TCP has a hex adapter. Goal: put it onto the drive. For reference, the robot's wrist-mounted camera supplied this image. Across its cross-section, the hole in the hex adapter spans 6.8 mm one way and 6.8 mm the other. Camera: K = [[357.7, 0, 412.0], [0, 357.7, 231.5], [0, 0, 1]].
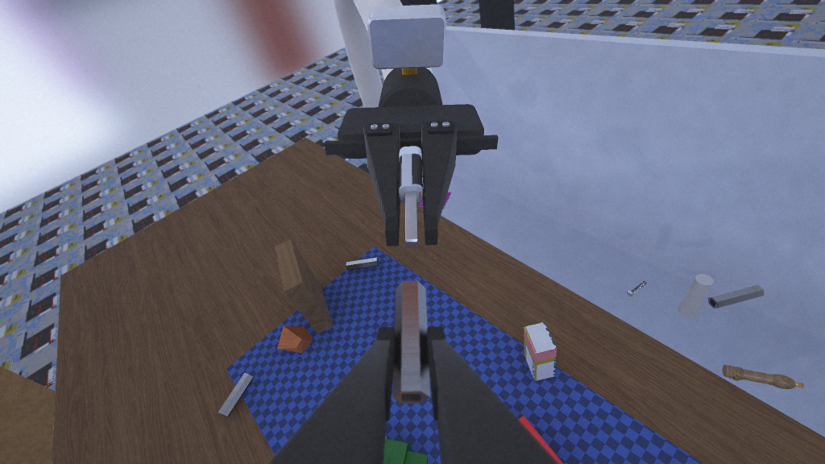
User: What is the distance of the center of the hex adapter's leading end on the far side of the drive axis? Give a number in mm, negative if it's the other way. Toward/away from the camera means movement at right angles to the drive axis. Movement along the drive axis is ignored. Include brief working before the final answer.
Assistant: Leading end at (410, 288), drive at (411, 244)
Gap along the axis ≈ 27.8 mm
Pushed straight on, it lands at (410, 241)
Its miss has a component of 3.5 px towards the camera
Scale that way ≈ 1.4 px/mm
Offset = 3.5 / 1.4 = 2.5 mm
Final answer: -2.5
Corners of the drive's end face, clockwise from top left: (406, 241), (416, 241), (417, 248), (406, 248)
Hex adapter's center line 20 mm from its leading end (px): (410, 330)
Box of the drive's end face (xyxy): [406, 241, 417, 248]
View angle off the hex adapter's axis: 54 degrees
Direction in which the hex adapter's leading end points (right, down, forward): [-0.01, -0.71, 0.70]
